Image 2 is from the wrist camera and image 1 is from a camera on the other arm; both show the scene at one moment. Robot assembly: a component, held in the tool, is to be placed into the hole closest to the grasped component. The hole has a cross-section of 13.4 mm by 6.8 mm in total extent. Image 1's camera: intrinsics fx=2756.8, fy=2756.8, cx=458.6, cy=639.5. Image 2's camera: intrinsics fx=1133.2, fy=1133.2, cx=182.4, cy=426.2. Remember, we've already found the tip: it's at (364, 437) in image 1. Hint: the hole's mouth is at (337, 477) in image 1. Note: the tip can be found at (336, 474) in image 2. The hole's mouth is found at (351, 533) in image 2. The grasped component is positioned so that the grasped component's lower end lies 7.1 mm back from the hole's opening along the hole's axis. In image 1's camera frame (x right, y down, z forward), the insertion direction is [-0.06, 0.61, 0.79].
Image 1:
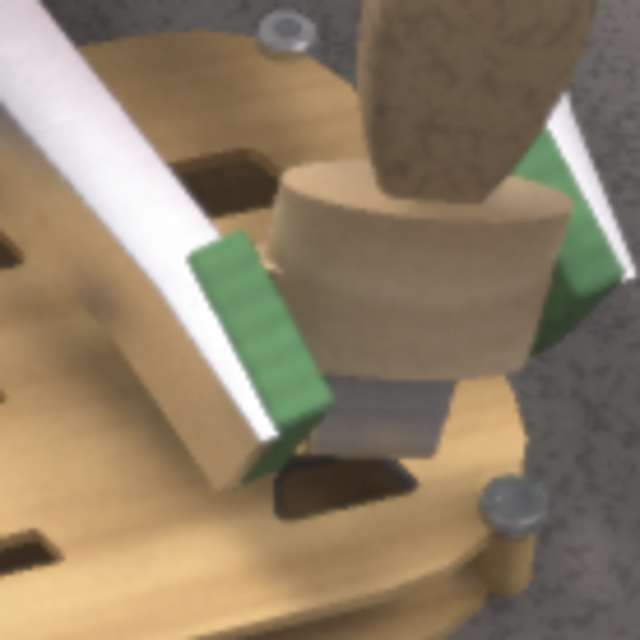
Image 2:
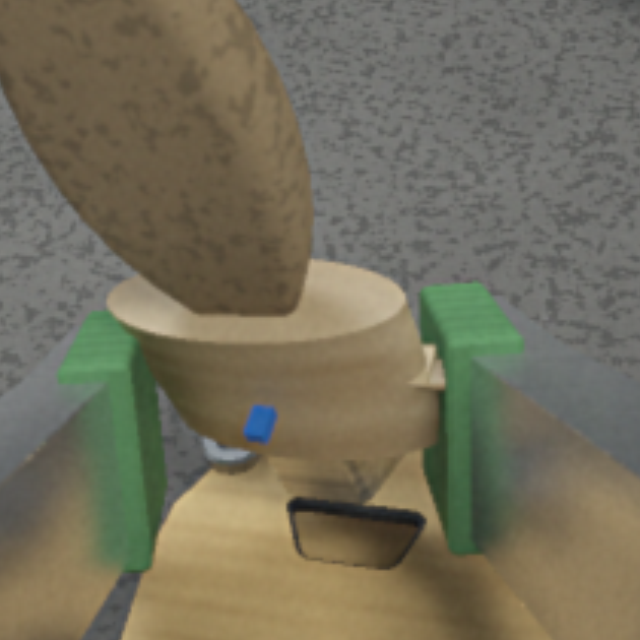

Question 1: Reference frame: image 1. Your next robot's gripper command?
Tilt the component's top 10° left and 13° toward the camera, pivoting on its tip. Turn it 8° counterclockwise, as seen from its top. Move the component 2.3 mm left and 1.0 mm away from the camera. Then guide it straight in.
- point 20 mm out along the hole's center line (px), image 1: (344, 332)
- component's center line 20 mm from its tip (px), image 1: (411, 259)
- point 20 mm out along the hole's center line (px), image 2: (351, 400)
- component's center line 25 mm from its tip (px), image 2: (254, 316)
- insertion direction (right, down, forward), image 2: [0.11, 0.67, 0.74]
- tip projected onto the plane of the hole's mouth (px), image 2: (336, 517)
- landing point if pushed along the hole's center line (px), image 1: (361, 486)
